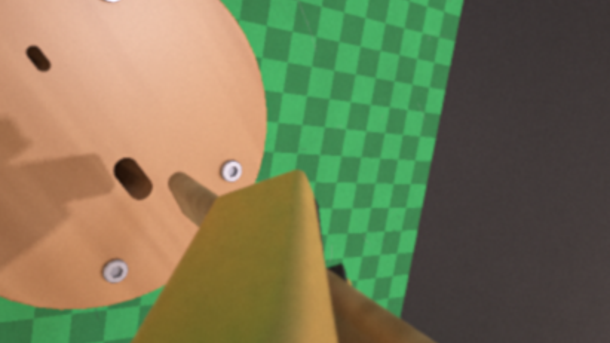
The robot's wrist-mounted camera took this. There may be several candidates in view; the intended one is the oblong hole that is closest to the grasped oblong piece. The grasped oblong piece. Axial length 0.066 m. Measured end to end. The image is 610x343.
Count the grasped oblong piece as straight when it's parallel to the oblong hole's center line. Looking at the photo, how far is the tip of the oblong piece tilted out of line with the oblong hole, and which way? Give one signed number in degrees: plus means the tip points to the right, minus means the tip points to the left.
5°
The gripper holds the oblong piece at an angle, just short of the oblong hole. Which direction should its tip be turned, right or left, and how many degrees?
Left, 5 degrees
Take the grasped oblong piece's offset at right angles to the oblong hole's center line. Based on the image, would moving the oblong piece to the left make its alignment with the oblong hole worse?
No
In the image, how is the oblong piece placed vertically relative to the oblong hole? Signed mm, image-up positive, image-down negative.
+2.4 mm
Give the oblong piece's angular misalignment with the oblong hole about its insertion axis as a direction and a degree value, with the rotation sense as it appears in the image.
clockwise 8 deg
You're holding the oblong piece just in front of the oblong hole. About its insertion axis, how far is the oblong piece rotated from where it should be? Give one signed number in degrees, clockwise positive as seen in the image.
+8°
